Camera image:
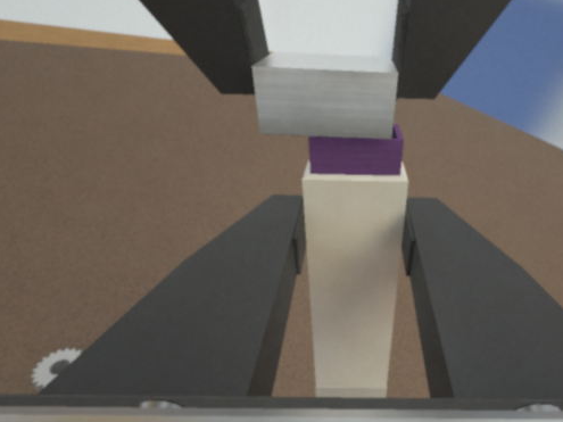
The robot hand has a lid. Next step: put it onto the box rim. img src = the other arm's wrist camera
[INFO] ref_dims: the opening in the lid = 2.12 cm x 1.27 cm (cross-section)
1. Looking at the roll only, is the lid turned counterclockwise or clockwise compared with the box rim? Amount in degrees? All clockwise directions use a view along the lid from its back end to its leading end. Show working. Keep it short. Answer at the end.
Across its leading end, its midline runs from [270, 120] to [388, 125]
Matched to the box rim, that would run from [270, 120] to [388, 125]
So it's rolled about 0°
Answer: 0°
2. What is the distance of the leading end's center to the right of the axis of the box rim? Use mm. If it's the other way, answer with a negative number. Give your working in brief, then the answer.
Leading end at [329, 122], box rim at [356, 130]
Gap along the axis ≈ 1.5 mm
Pushed straight on, it lands at [329, 129]
Its miss has a component of 26.5 px left
Scale that way ≈ 4.44 px/mm
Offset = 26.5 / 4.44 = 6.0 mm
Answer: -6.0
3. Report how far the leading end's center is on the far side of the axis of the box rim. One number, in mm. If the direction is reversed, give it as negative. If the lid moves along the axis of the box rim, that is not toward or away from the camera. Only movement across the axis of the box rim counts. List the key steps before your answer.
Leading end at [329, 122], box rim at [356, 130]
Gap along the axis ≈ 1.5 mm
Pushed straight on, it lands at [329, 129]
Its miss has a component of 0.6 px to the far side
Scale that way ≈ 1.36 px/mm
Offset = 0.6 / 1.36 = 0.4 mm
Answer: 0.4
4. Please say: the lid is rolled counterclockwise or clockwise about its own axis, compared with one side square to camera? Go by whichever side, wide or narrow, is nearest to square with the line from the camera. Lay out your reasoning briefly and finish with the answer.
Across its leading end, its midline runs from [270, 120] to [388, 125]
Square to the camera, that would run from [269, 122] to [387, 123]
So it's rolled about 5° clockwise
Answer: Clockwise
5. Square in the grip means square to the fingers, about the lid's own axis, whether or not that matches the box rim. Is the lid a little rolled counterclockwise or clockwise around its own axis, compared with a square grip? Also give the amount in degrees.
0°
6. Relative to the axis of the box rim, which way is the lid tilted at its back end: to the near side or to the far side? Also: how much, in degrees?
3° to the near side
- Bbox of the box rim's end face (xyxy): [308, 121, 403, 139]
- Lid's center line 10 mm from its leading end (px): [329, 76]
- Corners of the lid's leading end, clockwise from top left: [279, 108], [385, 113], [391, 140], [260, 134]
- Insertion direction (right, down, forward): [-0.03, 0.88, 0.48]
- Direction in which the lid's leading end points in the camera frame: [-0.04, 0.85, 0.52]
